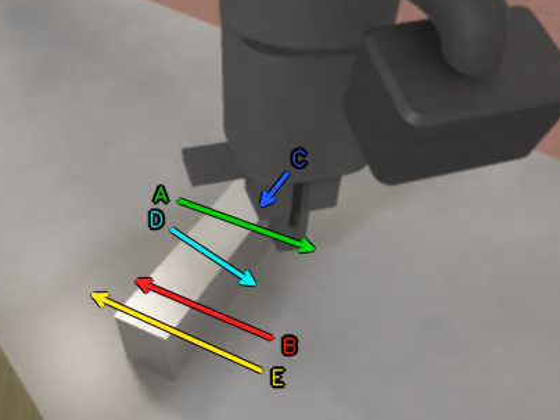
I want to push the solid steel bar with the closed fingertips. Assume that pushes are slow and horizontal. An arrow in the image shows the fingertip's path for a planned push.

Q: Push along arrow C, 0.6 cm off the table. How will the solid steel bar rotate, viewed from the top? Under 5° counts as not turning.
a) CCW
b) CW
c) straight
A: c
